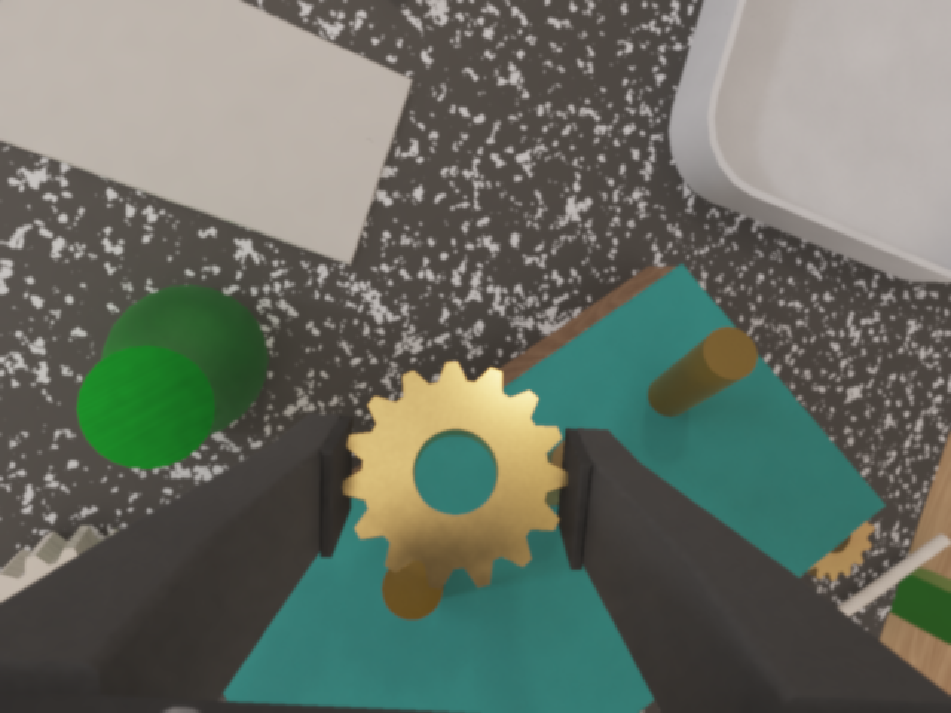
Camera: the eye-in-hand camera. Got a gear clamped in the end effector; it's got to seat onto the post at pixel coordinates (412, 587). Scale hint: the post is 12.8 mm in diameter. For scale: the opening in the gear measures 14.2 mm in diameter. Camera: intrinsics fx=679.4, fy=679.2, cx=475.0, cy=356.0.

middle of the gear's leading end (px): [455, 475]
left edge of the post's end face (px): [382, 587]
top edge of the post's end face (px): [413, 556]
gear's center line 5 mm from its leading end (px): [455, 472]
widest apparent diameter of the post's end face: 64 px
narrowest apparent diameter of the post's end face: 60 px
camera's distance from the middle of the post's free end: 15.2 cm
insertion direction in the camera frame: [-0.03, 0.27, 0.96]
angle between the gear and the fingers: 28°
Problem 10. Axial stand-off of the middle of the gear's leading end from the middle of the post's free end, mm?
Can't tell exactly when looking along the axis: probably 20 to 36 mm. A side view would help.
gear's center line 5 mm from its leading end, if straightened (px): [455, 472]
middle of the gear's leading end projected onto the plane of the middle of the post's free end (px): [454, 489]
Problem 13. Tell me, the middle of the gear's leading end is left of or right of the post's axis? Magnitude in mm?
right, 9 mm
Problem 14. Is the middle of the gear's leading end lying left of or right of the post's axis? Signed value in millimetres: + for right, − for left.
9
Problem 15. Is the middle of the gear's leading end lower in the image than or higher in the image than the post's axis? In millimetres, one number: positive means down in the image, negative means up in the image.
-20
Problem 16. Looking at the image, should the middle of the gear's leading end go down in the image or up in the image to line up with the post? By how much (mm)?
down, 20 mm
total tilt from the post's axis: 0°
